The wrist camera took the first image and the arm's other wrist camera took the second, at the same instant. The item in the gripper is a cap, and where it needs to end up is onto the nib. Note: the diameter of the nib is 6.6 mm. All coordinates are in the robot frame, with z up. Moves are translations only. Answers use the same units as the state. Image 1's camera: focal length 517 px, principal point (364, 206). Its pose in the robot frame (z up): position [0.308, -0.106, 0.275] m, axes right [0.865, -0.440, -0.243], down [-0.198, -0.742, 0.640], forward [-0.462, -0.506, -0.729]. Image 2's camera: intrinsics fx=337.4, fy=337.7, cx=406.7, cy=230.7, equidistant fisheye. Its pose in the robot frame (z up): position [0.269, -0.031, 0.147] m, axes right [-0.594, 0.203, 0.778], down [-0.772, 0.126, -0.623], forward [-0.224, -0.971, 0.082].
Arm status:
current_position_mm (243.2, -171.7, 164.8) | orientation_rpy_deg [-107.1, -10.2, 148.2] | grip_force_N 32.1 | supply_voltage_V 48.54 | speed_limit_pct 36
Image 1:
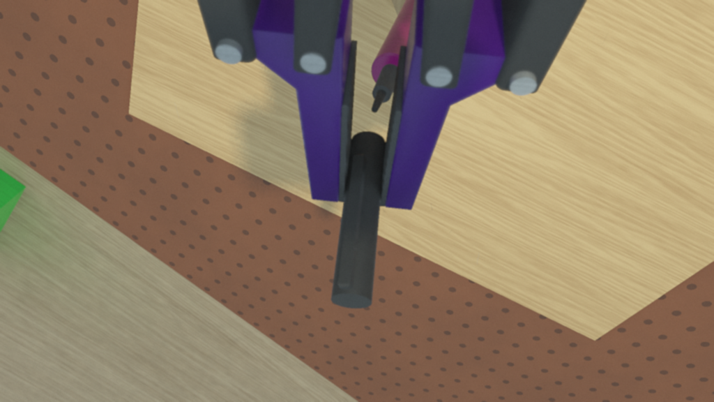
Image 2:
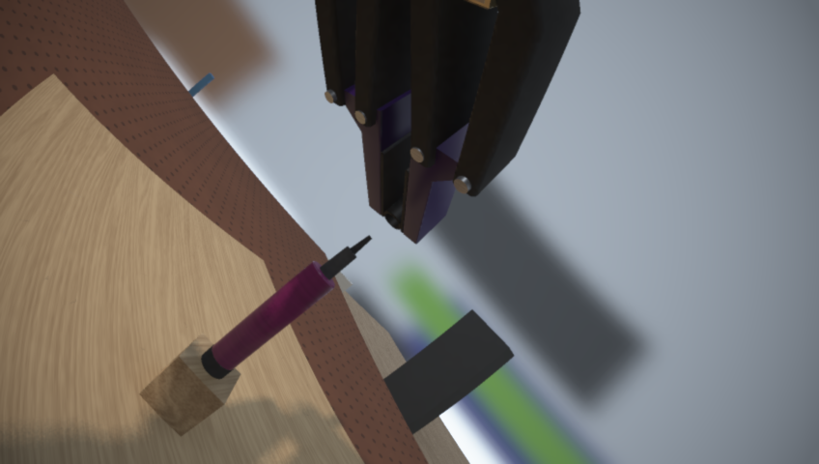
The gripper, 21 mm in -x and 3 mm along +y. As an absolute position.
(222.2, -168.7, 164.8)
